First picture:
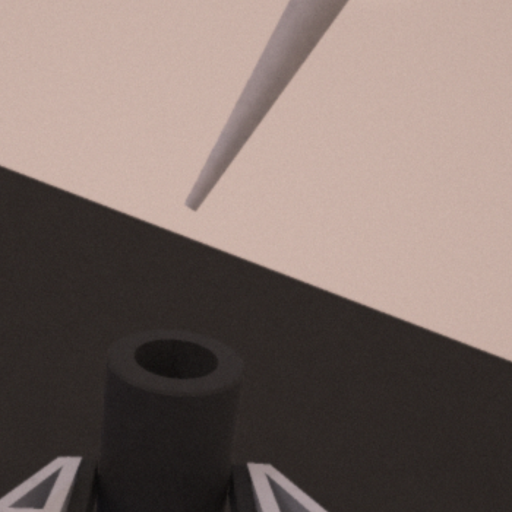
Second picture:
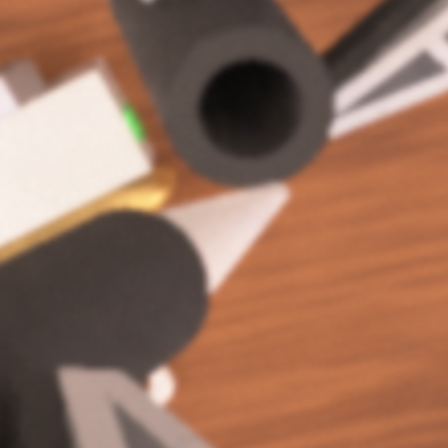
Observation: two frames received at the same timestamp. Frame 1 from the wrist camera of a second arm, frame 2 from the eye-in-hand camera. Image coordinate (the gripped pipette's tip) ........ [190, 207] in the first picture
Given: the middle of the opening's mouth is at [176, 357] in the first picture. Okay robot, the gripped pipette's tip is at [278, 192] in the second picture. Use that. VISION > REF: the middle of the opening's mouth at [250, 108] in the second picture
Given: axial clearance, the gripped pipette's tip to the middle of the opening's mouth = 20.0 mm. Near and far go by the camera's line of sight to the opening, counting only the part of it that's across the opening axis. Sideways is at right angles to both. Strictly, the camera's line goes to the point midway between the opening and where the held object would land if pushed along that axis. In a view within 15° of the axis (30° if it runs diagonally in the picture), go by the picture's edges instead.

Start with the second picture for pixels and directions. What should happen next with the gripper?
Tilt the gripped pipette's tail end 14 degrees right and 23 degrees farther from the camera, pivoting on its tip. Shift the gripped pipette 1.8 mm right. Then guide it straight in.
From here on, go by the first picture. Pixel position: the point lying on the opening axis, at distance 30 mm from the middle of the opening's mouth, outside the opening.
[200, 128]
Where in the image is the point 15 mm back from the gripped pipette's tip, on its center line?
[255, 101]
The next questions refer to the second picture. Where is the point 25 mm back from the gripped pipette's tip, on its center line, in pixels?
[216, 232]
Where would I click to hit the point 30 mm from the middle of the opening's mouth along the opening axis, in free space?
[316, 217]
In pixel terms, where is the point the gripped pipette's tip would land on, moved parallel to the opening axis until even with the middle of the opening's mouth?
[238, 122]
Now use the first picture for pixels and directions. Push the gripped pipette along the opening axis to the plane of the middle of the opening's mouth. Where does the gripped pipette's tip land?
[174, 351]
